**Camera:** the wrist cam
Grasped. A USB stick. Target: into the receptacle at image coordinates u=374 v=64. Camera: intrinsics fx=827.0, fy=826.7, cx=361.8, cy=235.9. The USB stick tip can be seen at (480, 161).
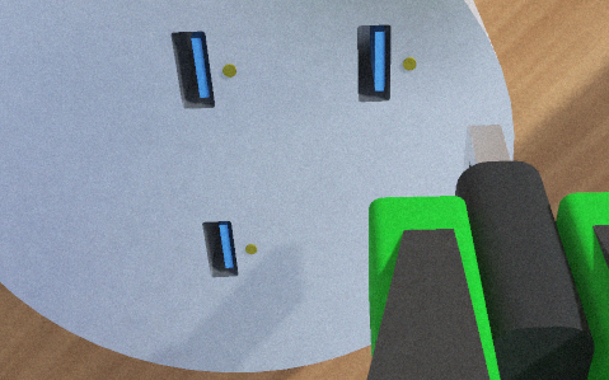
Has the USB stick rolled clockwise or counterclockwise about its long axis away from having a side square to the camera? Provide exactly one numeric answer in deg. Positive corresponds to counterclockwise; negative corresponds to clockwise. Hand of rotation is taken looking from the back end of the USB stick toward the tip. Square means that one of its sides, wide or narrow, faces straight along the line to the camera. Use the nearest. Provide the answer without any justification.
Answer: -15
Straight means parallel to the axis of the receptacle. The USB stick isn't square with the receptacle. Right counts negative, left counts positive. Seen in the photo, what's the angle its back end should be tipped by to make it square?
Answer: -2°
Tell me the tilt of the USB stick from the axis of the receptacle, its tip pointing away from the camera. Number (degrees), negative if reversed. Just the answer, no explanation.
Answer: -1
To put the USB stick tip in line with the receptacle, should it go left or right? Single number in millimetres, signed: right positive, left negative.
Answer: -11.3
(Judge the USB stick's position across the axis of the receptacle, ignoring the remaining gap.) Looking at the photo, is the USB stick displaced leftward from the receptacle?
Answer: No
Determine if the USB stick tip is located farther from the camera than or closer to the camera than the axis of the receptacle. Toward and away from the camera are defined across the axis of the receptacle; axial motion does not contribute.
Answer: farther
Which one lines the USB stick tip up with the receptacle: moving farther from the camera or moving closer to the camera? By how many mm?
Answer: 8.1 mm closer
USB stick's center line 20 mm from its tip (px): (503, 262)
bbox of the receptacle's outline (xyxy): [357, 24, 391, 102]
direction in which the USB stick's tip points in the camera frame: [-0.03, -0.65, 0.76]
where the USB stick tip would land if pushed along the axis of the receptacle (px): (458, 93)
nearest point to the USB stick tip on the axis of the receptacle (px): (384, 132)
